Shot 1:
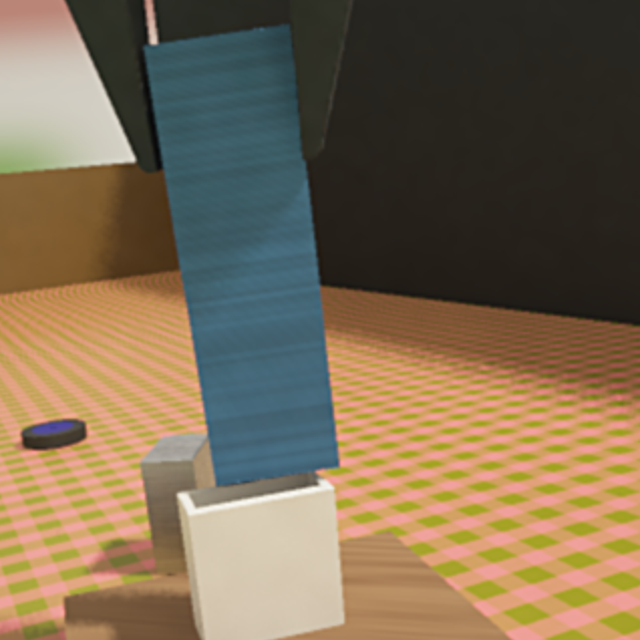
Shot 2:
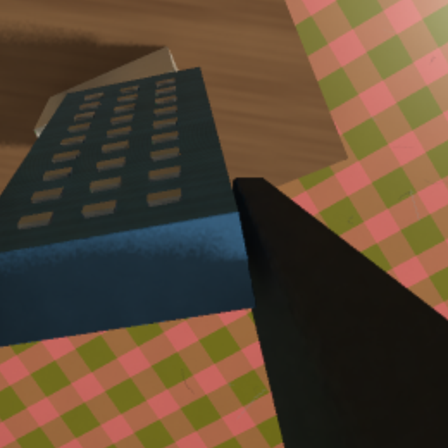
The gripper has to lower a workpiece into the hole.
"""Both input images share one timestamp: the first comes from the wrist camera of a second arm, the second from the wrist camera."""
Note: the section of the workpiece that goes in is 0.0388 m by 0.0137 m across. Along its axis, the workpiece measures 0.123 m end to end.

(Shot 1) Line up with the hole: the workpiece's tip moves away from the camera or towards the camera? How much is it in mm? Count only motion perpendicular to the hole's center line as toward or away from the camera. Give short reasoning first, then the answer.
Shot 1: tip at (276, 470), hole at (254, 489)
Shot 2: tip at (137, 103), hole at (116, 130)
Let g be the gap along the axis, d the offset away from shot 1's camera, and s the offset to the right in shot 1
s ≈ 7.7 mm
In shot 1 it looks 5.3 mm out along the axis: 0.94 g + 0.34 d - 0.01 s = 5.3
In shot 2 it looks -8.4 mm out along the axis: 0.25 g - 0.93 d - 0.26 s = -8.4
Solving: g = 2.9 mm, d = 7.7 mm
Answer: Towards, 7.7 mm

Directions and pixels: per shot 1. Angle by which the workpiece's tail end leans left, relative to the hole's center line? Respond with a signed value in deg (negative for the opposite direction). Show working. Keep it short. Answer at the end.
Tip at (276, 470)
50 mm back along its center line: (254, 311)
If it were straight, that would be at (260, 311)
The difference has a component of 6.4 px left
At about 3.37 px/mm, that's 6.4 / 3.37 = 1.9 mm
Its tail end leans asin(1.9 / 50) = 2° that way, so its tip points right
Answer: 2

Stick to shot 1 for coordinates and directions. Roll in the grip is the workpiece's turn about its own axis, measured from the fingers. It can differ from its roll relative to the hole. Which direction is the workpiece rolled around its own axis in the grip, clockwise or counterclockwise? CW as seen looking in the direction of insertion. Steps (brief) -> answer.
Across its tip, its midline runs from (215, 479) to (337, 461)
Square in the fingers, that would run from (217, 475) to (338, 465)
So it's rolled about 12° counterclockwise
Answer: Counterclockwise

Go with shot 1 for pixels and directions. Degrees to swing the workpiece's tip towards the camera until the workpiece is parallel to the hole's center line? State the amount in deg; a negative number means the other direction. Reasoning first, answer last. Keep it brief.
If it were straight, the workpiece would be seen about 71° from end-on
It's seen about 73° from end-on
Its tail end leans 73 - 71 = 2° away from the camera, so its tip points towards the camera
Answer: -2

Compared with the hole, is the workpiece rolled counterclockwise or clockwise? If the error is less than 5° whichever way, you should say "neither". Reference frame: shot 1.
Clockwise

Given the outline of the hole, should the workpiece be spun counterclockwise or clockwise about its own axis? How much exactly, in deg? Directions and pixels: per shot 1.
Counterclockwise, 12°
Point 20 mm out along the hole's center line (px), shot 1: (247, 427)
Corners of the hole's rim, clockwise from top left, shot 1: (187, 494), (308, 472), (322, 485), (195, 509)
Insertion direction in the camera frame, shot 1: [0.10, 0.94, 0.32]
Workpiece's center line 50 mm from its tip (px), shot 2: (129, 147)
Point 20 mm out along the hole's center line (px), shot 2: (115, 148)
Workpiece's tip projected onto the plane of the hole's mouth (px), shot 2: (137, 100)
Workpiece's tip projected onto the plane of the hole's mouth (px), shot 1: (277, 479)
